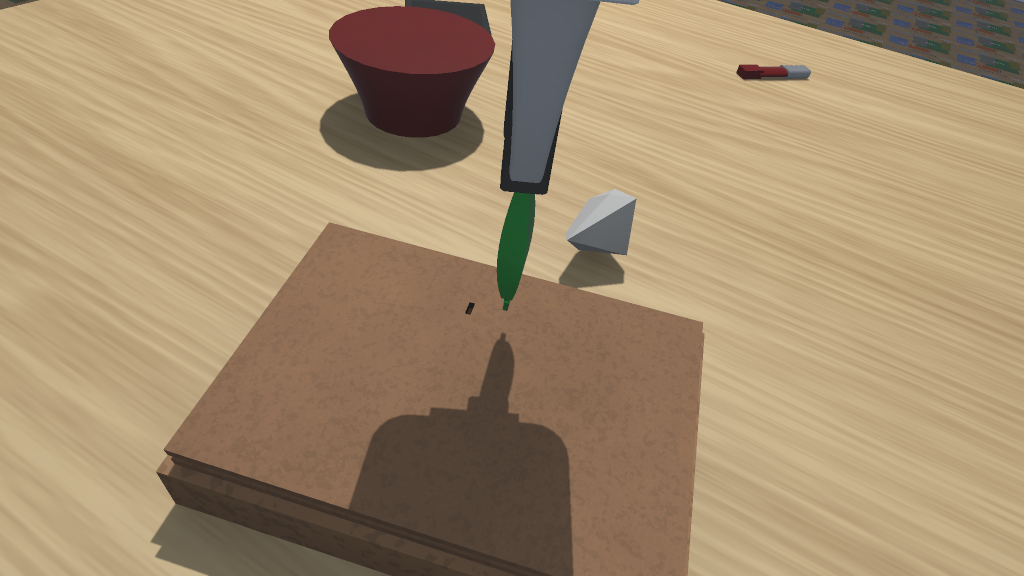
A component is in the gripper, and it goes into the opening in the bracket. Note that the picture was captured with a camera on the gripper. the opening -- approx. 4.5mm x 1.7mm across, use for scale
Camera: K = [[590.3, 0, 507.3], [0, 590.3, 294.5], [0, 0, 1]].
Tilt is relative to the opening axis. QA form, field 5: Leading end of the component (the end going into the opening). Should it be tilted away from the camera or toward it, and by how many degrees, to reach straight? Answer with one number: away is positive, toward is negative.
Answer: 3°
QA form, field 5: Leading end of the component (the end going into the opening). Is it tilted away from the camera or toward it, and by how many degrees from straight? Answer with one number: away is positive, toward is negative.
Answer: -3°
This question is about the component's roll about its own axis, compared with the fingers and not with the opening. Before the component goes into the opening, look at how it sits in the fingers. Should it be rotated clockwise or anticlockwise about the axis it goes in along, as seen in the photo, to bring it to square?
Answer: It should be rotated anticlockwise.
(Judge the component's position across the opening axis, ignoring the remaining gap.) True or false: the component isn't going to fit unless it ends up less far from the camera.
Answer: False
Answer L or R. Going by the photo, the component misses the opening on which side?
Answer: R
